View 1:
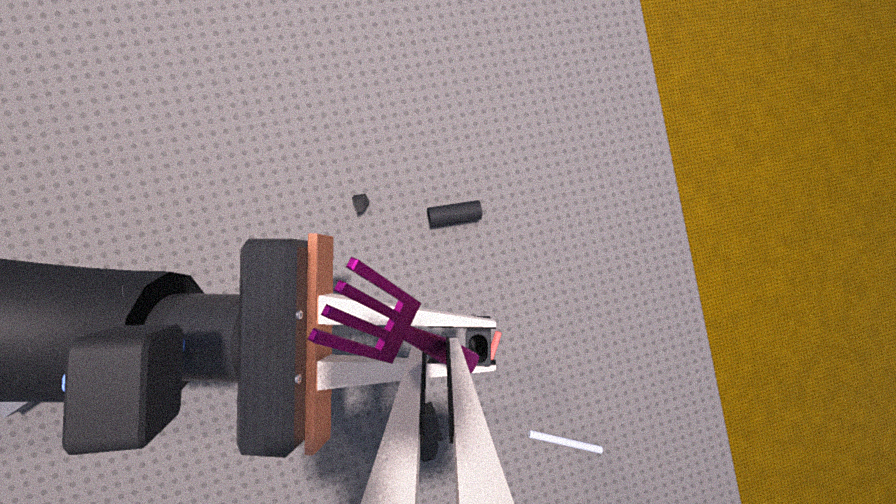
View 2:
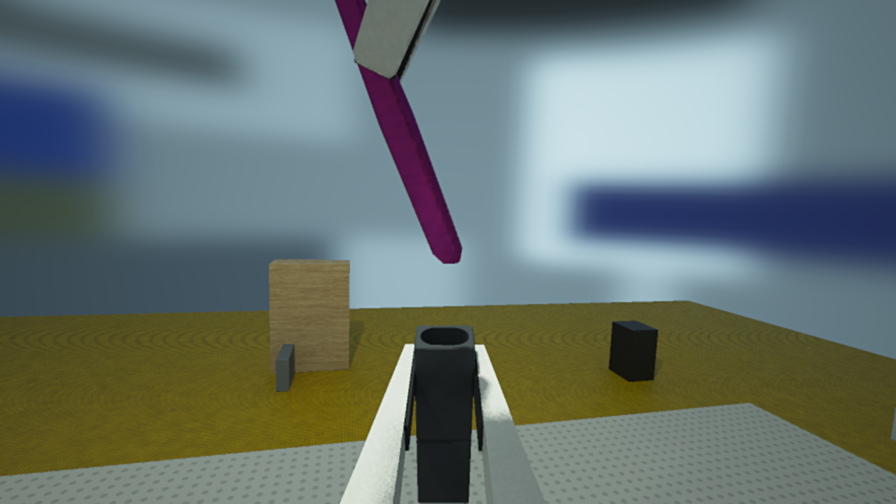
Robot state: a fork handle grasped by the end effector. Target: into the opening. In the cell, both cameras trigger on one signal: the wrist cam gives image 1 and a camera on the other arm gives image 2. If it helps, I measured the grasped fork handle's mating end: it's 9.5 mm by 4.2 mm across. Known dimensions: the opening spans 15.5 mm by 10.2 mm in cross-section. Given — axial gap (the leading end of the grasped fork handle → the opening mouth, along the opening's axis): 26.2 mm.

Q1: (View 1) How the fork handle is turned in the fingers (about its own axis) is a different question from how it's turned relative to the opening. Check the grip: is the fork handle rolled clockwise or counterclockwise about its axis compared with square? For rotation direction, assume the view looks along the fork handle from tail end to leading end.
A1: clockwise
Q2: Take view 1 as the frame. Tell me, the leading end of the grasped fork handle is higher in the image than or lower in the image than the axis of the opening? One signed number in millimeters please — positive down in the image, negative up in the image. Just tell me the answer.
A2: 1.8
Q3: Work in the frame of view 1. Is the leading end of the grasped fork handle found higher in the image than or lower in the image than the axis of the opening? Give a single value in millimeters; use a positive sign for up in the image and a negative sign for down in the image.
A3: -1.8
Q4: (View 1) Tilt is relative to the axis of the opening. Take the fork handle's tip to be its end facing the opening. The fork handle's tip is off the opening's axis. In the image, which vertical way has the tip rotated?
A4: Down
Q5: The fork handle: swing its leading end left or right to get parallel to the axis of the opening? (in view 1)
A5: left
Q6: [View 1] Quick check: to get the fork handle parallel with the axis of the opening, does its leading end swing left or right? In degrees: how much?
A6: 11° left
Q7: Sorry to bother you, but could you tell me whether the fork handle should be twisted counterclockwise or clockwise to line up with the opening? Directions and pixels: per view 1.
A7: Counterclockwise
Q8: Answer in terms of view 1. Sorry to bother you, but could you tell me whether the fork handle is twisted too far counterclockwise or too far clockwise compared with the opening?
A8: Clockwise
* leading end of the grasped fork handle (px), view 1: (474, 364)
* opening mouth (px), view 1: (478, 348)
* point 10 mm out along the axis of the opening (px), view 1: (477, 352)
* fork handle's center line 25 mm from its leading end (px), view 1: (460, 357)
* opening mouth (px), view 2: (444, 336)
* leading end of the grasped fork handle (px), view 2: (451, 261)
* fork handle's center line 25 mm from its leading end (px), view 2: (422, 186)
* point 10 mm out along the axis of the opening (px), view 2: (444, 308)
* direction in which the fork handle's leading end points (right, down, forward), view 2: [0.31, 0.79, 0.52]
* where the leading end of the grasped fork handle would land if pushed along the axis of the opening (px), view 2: (450, 338)
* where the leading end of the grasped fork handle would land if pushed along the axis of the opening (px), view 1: (475, 352)
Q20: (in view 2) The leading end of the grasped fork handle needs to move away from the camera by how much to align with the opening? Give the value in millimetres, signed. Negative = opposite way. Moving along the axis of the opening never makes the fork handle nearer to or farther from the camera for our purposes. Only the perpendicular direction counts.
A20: 1.2
